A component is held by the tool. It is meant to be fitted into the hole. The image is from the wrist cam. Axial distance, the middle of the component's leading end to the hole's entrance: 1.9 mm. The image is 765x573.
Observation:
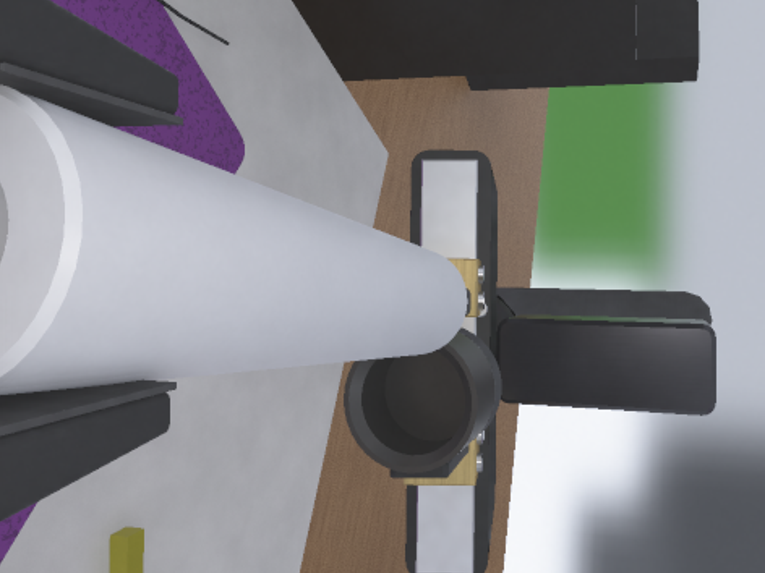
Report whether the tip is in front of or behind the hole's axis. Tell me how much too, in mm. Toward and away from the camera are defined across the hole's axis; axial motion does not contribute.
In front, 8.0 mm

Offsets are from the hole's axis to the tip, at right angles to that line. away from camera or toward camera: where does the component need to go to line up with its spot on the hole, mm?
away from camera, 8.0 mm

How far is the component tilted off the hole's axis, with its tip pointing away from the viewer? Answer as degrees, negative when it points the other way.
1.4

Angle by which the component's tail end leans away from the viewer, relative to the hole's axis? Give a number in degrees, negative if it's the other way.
-1.4

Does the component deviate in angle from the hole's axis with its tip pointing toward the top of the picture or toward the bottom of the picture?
Down

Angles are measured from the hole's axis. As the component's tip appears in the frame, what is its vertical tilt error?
Tip tilted down

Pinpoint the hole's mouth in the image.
[409, 401]

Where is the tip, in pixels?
[416, 301]

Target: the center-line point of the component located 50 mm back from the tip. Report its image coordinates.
[288, 283]

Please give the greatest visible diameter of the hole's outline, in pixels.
112 px

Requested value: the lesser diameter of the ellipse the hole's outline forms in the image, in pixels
104 px

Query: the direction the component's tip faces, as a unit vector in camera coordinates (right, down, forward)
[0.19, 0.12, 0.97]

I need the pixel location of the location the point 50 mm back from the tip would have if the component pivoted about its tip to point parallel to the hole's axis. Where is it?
[285, 310]

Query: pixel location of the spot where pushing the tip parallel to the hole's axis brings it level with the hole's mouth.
[419, 301]
